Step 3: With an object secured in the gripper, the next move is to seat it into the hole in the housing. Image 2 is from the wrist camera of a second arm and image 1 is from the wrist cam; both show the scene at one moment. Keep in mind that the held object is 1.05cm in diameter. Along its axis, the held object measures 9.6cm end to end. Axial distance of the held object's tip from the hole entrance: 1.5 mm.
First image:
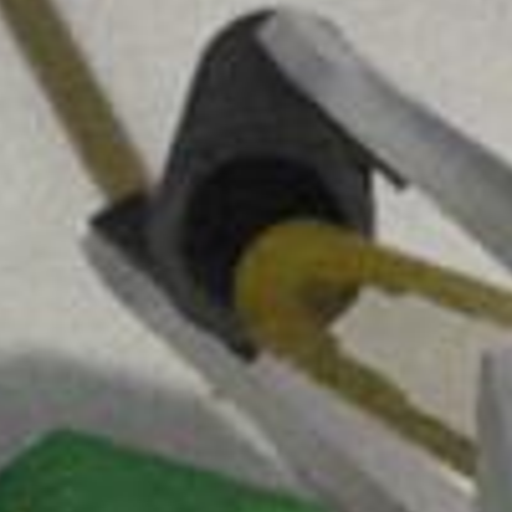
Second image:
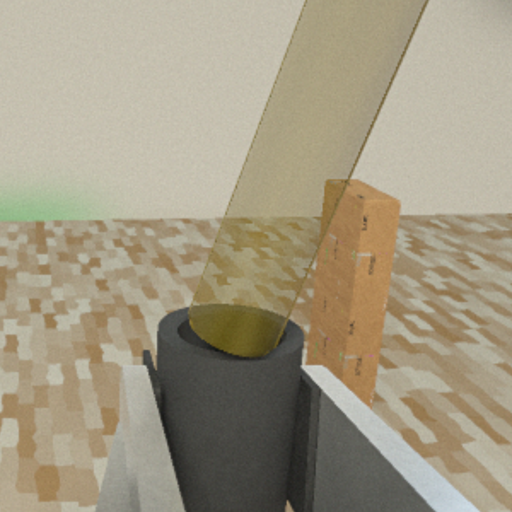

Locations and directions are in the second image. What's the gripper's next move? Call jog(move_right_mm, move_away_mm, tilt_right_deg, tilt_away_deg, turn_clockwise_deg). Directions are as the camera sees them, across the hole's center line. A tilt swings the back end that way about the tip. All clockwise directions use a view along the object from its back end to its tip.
jog(0.0, 4.6, -16, 2, 0)
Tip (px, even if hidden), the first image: (300, 289)
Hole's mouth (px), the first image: (262, 237)
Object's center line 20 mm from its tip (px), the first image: (369, 323)
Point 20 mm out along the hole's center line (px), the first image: (253, 310)
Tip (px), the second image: (229, 333)
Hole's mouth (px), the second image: (230, 330)
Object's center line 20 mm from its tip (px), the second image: (297, 167)
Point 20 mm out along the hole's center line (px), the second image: (242, 161)
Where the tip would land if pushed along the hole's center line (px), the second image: (228, 345)
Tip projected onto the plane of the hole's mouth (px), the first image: (301, 284)
